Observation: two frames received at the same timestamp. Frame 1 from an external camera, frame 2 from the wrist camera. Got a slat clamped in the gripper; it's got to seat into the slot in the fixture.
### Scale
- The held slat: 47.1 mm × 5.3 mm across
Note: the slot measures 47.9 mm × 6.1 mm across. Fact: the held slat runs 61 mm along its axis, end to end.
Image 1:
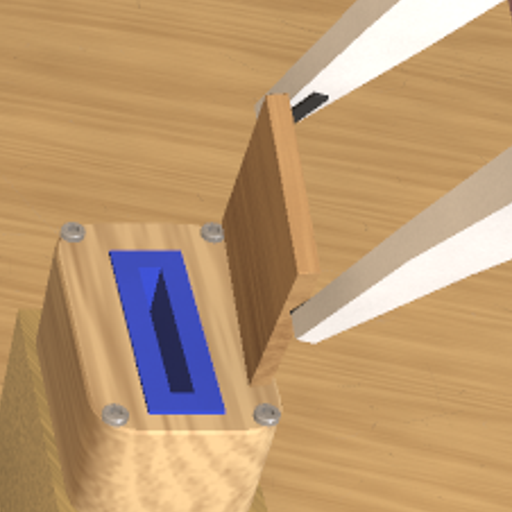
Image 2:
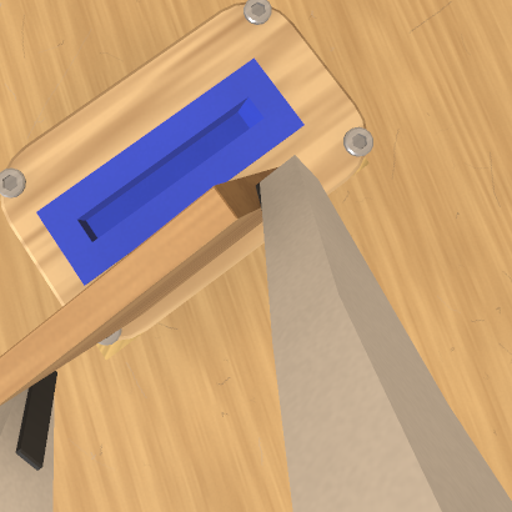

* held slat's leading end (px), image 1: (245, 302)
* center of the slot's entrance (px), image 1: (165, 328)
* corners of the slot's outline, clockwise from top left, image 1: (138, 266), (160, 266), (194, 392), (170, 392)
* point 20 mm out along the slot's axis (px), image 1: (181, 269)
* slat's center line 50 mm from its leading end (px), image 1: (283, 204)
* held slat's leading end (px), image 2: (217, 240)
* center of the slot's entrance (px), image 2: (172, 168)
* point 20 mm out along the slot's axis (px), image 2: (174, 160)
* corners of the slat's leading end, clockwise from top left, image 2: (128, 294), (296, 161), (313, 182), (142, 315)
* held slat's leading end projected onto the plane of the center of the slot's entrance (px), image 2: (213, 239)
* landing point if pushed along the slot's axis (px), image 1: (236, 332)

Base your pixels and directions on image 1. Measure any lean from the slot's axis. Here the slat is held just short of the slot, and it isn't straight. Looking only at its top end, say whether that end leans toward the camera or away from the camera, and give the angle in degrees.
Toward the camera, 22°

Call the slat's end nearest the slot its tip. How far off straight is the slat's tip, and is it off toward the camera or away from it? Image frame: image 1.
22°, away from the camera

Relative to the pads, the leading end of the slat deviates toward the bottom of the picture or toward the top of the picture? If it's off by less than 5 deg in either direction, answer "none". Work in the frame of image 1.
none

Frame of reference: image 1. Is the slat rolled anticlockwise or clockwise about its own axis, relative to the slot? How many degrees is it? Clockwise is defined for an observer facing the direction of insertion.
anticlockwise, 1 deg
